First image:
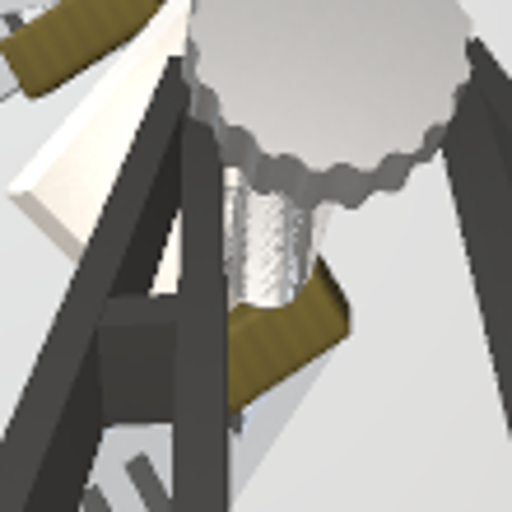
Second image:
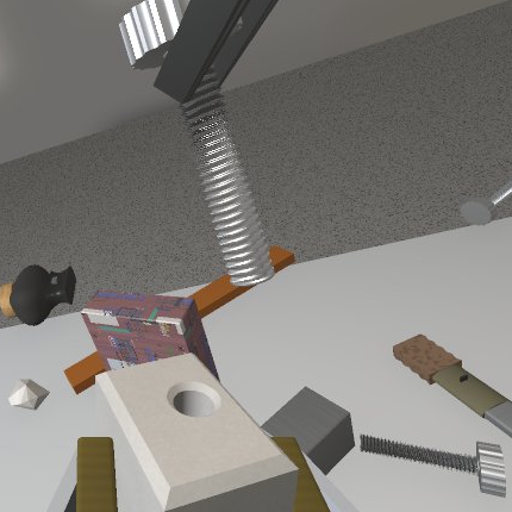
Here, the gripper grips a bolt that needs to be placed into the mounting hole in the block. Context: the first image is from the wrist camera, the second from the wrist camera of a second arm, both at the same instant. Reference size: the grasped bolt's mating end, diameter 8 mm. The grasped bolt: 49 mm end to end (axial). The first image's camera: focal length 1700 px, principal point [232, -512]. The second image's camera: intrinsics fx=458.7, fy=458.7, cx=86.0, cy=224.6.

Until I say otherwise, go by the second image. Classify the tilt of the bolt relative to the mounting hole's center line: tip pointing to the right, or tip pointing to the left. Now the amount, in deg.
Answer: 19 degrees right
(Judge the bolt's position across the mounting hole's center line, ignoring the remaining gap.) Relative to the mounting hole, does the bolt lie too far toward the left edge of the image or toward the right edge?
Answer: It lies too far toward the right edge.
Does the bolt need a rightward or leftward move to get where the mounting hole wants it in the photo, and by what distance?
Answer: Leftward, 9.4 mm
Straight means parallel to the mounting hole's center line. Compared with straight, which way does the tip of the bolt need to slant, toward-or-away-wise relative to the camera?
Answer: Away from the camera
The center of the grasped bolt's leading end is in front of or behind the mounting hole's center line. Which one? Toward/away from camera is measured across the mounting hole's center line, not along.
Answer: In front
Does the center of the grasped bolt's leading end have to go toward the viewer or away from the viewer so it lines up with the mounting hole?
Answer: Away
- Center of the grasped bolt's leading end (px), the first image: [266, 263]
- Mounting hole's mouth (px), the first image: [242, 149]
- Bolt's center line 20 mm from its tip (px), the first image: [288, 182]
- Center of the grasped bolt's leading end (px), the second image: [252, 279]
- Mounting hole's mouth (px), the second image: [193, 398]
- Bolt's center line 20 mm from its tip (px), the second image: [221, 170]
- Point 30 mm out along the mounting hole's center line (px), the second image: [199, 264]
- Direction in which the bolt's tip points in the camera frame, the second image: [0.30, 0.95, 0.08]
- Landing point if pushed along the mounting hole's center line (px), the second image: [241, 410]
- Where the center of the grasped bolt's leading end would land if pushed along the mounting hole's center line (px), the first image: [253, 246]
